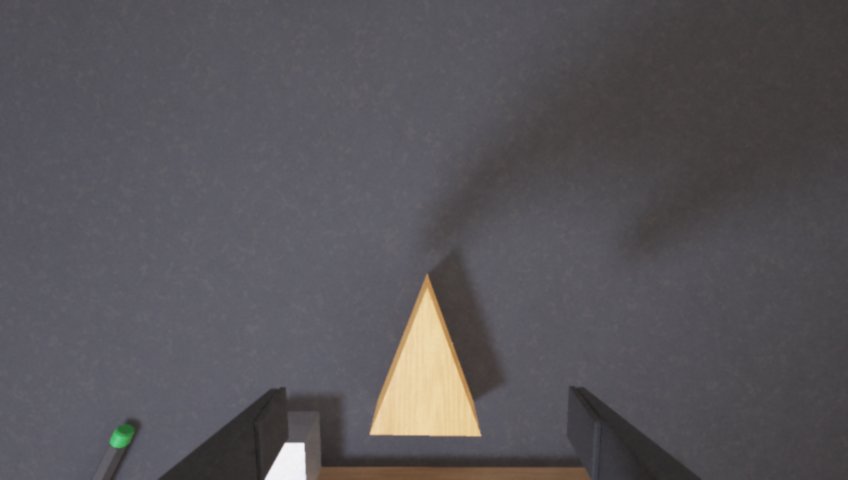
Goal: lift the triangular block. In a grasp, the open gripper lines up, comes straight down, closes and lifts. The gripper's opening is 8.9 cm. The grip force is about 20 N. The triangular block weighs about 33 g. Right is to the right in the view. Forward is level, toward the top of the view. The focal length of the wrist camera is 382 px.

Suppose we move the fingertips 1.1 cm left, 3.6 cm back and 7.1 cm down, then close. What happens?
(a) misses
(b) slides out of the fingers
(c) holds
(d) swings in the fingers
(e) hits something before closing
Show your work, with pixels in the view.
Open fingertips: (320, 396) and (492, 396)
Their height above the table: 1.1 cm
Way in: clear.
The fingers overlap it by 1.8 cm from their tips.
Width at the pads: 5.0 cm
Once gripped, the pads press on it about 5° from head-on.
Weight: about 33 g
Center of mass: (426, 372), 1.5 cm horizontally from the middle of where it's gripped
The pads can hold that.
Answer: c
